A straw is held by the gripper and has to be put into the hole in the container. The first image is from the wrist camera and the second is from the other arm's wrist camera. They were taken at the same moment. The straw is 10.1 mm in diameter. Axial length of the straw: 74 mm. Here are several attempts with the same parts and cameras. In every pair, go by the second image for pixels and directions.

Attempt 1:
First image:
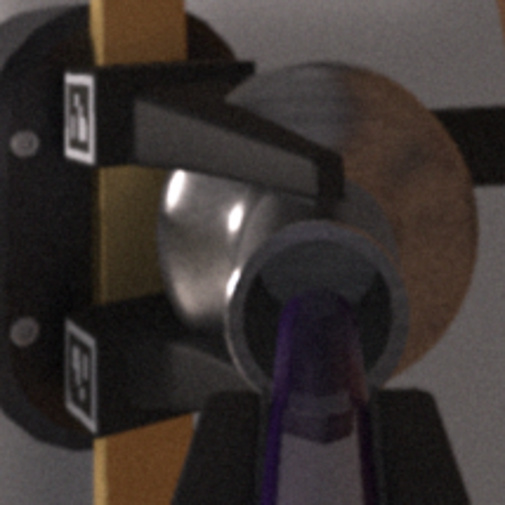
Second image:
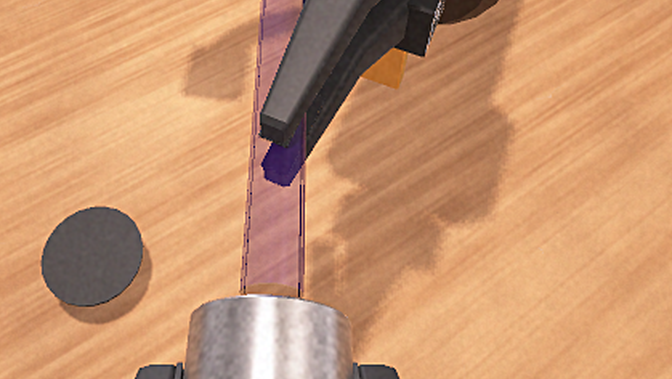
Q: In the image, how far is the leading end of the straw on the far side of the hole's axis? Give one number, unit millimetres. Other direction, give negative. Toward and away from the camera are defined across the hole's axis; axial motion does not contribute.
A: 0.0
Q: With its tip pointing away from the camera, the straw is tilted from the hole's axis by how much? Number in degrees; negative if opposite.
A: 0
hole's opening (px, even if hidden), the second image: (270, 321)

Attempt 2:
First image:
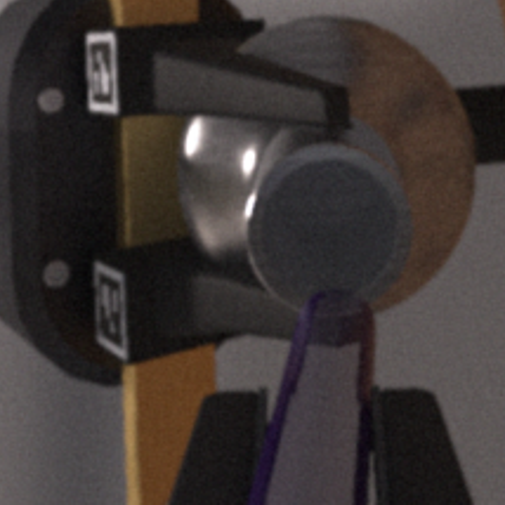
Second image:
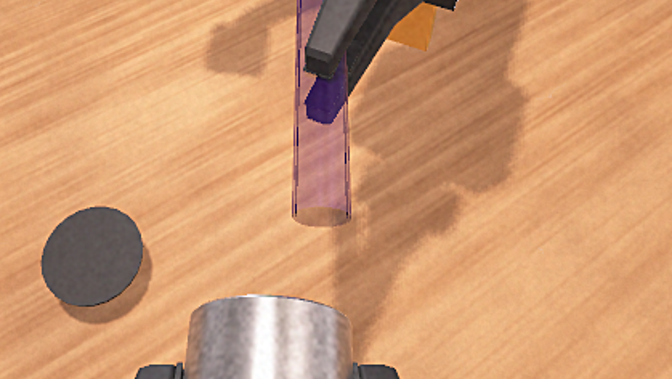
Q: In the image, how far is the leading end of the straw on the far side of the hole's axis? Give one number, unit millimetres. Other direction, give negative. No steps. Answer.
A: +0.3
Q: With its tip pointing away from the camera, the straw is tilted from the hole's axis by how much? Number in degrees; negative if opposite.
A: +5
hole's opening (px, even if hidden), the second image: (270, 321)

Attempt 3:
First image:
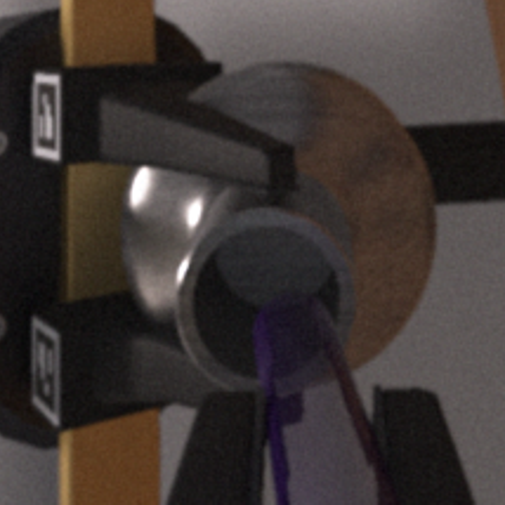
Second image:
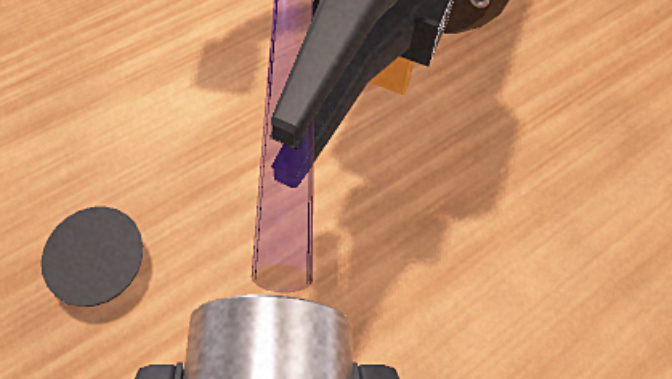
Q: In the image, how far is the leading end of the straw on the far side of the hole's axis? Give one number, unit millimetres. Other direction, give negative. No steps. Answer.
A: +3.7
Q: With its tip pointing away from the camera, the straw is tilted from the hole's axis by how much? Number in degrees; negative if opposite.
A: -6
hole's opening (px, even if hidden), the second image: (270, 321)

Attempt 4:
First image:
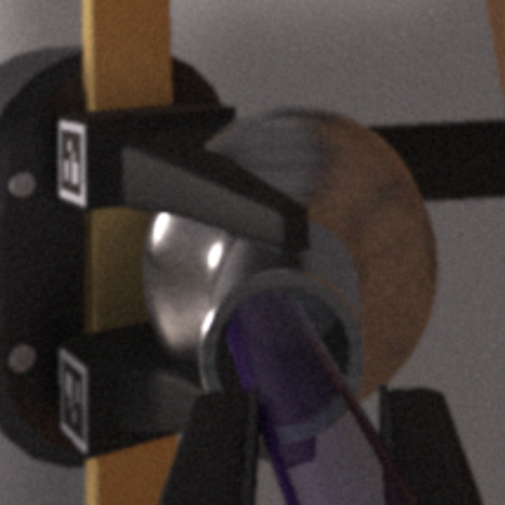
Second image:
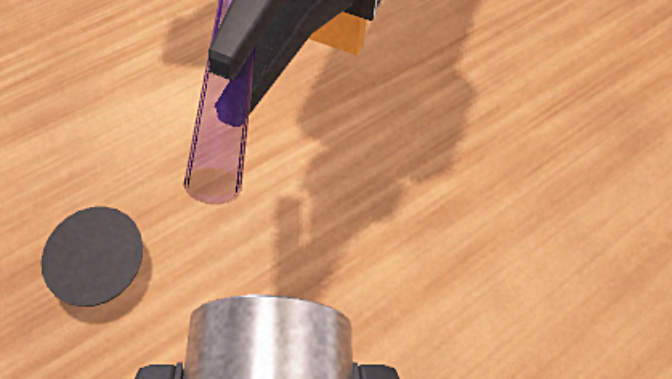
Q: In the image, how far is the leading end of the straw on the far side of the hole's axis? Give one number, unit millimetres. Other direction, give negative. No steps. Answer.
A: -0.1
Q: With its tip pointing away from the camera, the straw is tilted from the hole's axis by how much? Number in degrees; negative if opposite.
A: -12
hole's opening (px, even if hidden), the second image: (270, 321)
